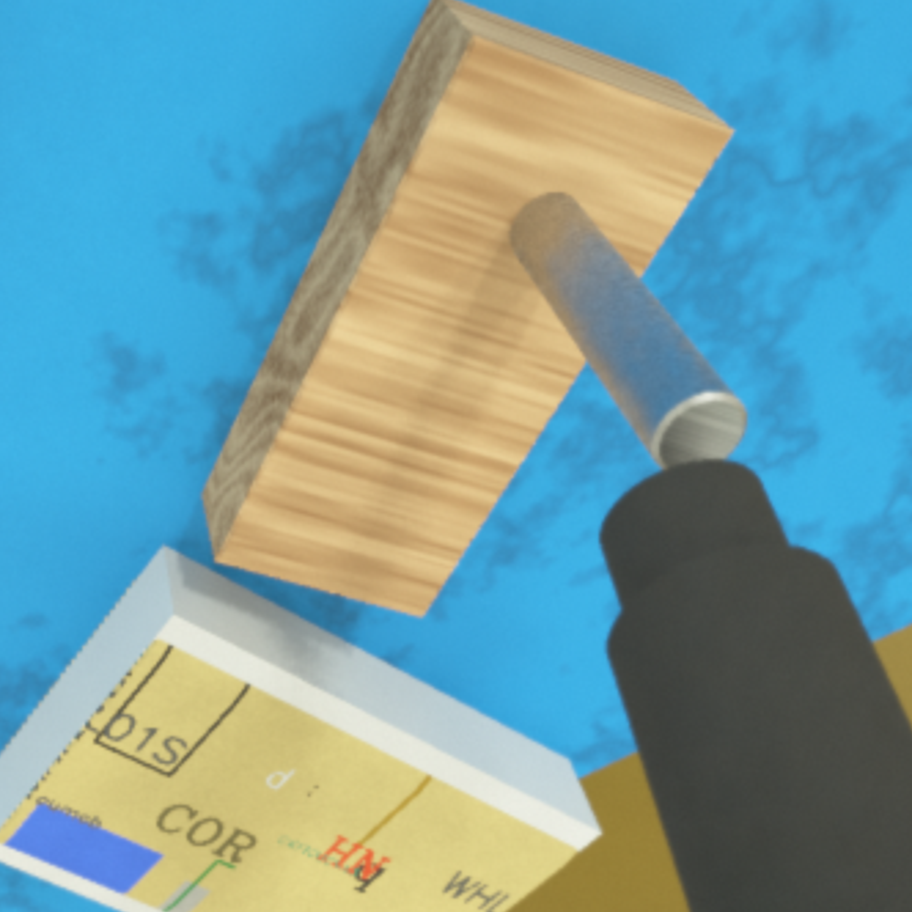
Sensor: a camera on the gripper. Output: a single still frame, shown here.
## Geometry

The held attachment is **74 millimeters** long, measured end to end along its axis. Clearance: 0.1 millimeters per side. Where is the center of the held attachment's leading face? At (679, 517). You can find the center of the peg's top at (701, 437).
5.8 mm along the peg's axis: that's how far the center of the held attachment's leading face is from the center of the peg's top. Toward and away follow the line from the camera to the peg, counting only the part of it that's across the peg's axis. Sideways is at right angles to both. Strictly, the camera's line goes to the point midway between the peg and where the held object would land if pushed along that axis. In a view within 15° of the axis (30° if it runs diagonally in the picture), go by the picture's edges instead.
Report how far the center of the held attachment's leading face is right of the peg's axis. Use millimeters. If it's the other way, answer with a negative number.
-5.2
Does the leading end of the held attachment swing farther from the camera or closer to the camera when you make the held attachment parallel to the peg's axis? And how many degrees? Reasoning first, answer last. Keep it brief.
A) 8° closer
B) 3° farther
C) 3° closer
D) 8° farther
If it were straight, the held attachment would be seen about 40° from end-on
It's seen about 48° from end-on
Its back end leans 48 - 40 = 8° farther from the camera, so its leading end points closer to the camera
So: D
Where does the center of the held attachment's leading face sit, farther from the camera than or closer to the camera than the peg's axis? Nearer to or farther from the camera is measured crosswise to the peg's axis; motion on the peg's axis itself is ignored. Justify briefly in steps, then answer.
Leading end at (679, 517), peg at (701, 437)
Gap along the axis ≈ 5.8 mm
Pushed straight on, it lands at (658, 485)
Its miss has a component of 16.4 px farther from the camera
Scale that way ≈ 8.17 px/mm
Offset = 16.4 / 8.17 = 2.0 mm
So: Farther
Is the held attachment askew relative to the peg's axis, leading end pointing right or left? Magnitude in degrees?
8° right
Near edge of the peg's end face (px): (683, 411)
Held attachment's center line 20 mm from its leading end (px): (742, 676)
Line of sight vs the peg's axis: 38°
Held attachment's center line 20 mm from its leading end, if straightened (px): (763, 643)
